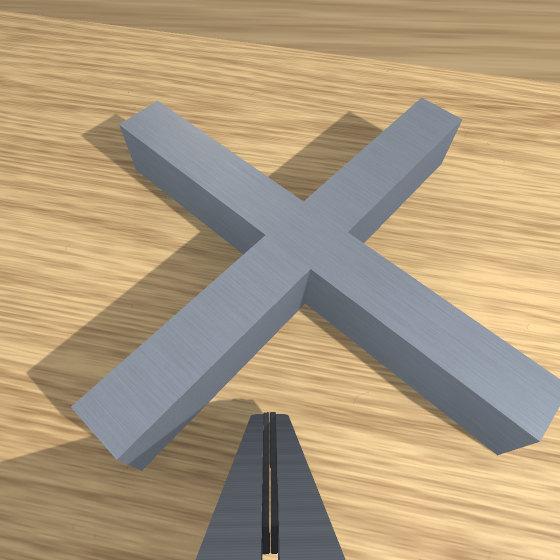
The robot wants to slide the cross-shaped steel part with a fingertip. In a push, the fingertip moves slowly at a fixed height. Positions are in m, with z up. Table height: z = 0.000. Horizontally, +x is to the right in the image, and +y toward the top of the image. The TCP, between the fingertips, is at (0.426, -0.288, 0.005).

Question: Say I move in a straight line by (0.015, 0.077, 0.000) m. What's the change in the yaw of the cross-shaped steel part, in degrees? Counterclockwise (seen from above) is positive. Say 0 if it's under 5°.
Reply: 0

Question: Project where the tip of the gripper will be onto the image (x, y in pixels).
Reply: (310, 217)

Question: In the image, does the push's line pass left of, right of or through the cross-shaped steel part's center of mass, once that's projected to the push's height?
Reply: Through it
